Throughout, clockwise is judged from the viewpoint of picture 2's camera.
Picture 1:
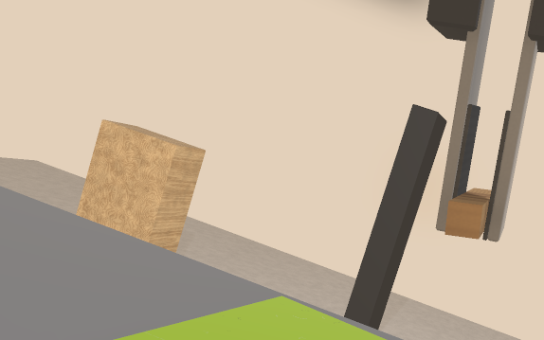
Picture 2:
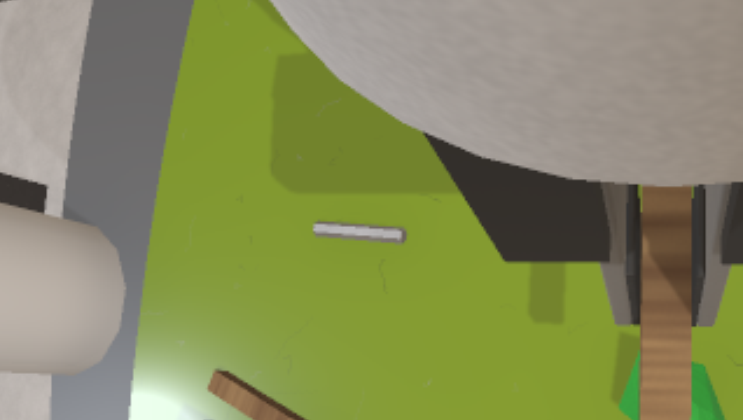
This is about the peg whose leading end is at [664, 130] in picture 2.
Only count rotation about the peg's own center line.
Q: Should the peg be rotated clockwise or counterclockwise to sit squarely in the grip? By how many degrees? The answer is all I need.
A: 3 degrees counterclockwise
